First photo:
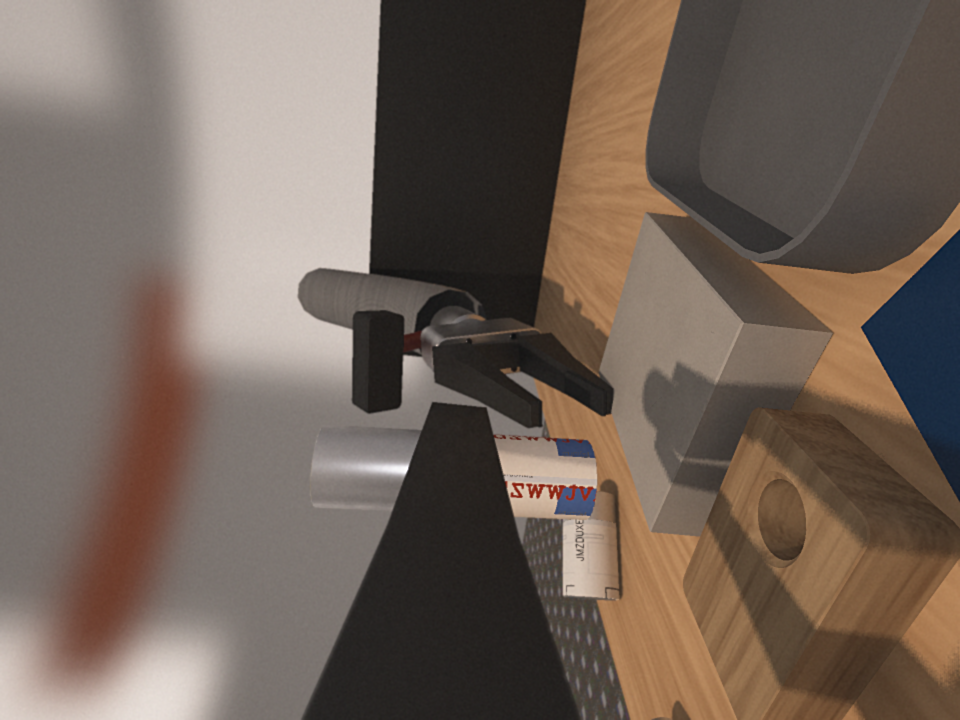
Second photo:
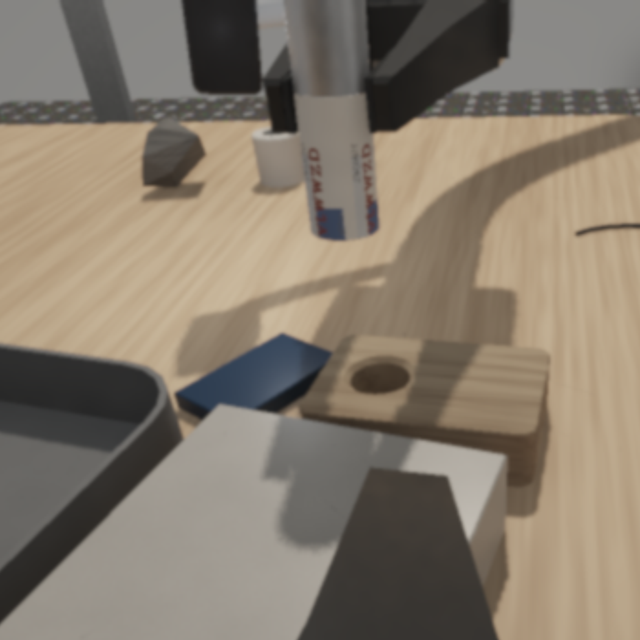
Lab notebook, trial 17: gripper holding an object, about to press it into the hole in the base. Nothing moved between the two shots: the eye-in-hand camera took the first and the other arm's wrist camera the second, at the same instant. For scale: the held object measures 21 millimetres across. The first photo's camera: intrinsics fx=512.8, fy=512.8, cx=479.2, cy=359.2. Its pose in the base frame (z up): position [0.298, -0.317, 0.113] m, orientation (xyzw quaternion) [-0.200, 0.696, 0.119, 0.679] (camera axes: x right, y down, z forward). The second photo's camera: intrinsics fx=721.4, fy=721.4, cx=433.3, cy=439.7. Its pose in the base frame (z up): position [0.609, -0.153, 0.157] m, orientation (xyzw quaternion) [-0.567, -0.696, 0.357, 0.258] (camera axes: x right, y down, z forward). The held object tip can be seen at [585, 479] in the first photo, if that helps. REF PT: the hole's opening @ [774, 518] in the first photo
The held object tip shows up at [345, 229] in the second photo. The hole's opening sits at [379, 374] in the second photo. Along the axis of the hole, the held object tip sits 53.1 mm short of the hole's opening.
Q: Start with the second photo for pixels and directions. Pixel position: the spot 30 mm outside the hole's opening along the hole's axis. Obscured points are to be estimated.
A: [371, 296]
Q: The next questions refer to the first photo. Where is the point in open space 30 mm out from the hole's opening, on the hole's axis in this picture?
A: [667, 508]
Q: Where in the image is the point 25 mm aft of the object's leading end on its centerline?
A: [493, 474]
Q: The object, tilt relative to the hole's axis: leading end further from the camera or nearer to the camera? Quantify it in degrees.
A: 1 degree further
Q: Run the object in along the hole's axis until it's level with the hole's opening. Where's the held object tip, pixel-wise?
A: [776, 497]
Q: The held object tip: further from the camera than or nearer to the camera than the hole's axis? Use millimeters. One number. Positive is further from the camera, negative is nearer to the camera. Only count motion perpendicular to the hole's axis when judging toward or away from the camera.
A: -1.5
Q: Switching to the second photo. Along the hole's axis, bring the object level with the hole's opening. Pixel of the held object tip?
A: [363, 376]
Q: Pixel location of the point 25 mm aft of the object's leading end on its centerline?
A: [337, 143]
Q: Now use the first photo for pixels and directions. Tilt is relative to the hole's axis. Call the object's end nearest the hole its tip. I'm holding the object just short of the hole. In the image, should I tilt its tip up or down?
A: Down
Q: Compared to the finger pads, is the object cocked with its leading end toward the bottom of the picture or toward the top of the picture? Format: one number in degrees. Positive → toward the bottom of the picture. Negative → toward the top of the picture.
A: -1
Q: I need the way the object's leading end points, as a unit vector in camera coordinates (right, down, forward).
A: [0.99, 0.07, 0.08]
